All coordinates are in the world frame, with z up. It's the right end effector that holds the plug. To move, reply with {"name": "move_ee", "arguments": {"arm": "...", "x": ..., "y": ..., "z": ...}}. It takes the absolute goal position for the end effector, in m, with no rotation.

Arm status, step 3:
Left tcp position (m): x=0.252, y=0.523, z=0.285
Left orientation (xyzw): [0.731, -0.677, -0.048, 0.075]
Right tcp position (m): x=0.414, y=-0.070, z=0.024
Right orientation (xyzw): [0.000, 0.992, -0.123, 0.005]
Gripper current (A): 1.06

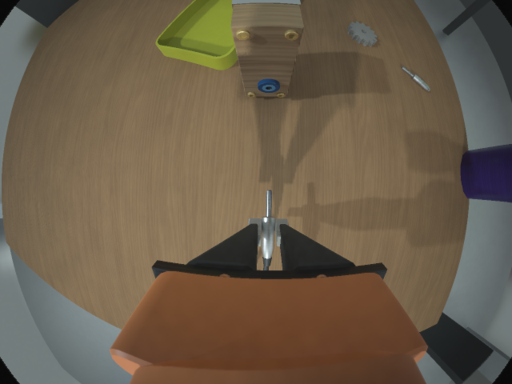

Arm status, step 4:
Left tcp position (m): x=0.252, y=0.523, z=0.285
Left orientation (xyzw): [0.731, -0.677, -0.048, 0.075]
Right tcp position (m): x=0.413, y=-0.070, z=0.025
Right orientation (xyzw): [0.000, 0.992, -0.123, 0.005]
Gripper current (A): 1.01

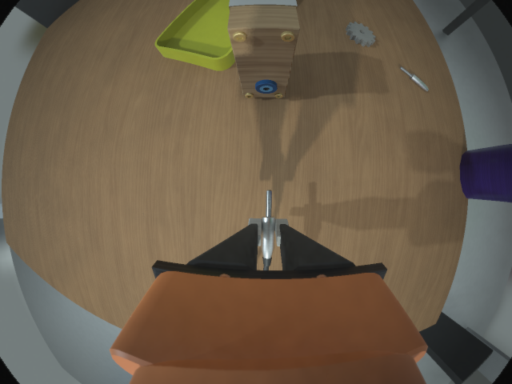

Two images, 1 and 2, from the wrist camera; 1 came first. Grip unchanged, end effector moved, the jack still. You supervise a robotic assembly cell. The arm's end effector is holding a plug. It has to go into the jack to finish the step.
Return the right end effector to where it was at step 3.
{"name": "move_ee", "arguments": {"arm": "right", "x": 0.414, "y": -0.070, "z": 0.024}}

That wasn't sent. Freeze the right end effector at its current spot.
{"name": "move_ee", "arguments": {"arm": "right", "x": 0.413, "y": -0.070, "z": 0.025}}
